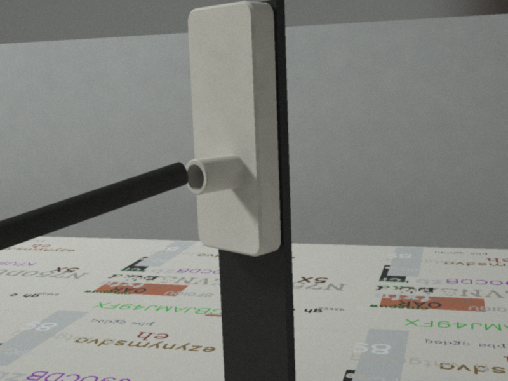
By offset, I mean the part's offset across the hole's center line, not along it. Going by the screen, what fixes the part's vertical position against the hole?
Bring it lower
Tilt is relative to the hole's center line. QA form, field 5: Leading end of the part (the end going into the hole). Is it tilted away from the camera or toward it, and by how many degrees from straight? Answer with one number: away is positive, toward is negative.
-10°
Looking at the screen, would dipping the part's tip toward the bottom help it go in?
Yes
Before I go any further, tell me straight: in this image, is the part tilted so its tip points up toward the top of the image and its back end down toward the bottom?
Yes
